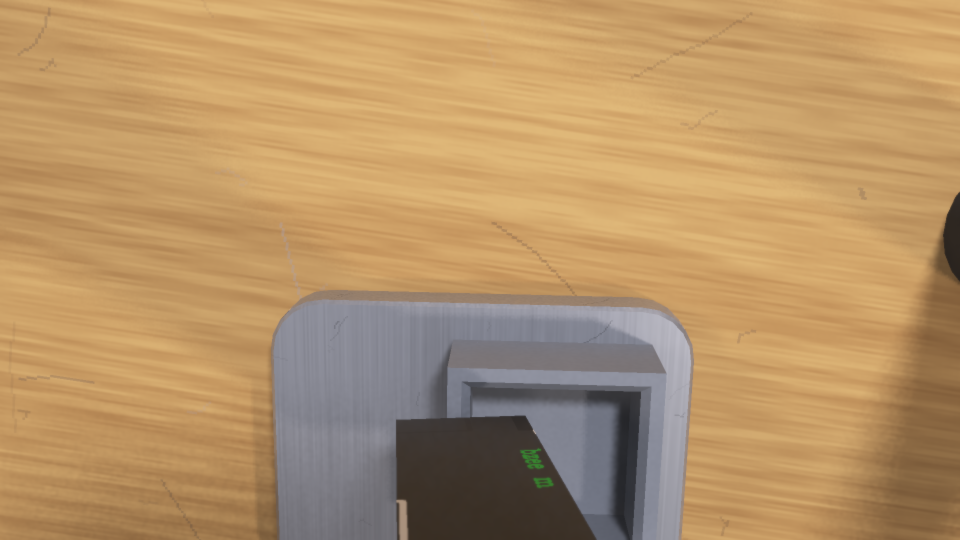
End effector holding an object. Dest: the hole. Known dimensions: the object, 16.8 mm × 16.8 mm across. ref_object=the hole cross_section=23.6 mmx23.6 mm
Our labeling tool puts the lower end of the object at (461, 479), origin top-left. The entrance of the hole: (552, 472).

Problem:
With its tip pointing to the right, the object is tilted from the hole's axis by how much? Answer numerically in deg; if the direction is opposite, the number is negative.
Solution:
-7
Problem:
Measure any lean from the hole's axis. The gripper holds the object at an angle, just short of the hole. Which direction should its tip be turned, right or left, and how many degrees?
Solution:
Right, 7 degrees
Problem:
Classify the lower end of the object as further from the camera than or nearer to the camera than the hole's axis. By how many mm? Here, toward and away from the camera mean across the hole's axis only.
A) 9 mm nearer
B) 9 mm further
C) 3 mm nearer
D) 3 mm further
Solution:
C
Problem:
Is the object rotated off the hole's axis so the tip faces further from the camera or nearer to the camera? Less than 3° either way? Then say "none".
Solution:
further
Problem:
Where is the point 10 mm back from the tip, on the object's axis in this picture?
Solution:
(467, 505)
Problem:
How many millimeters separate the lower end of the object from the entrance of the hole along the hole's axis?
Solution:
8 mm
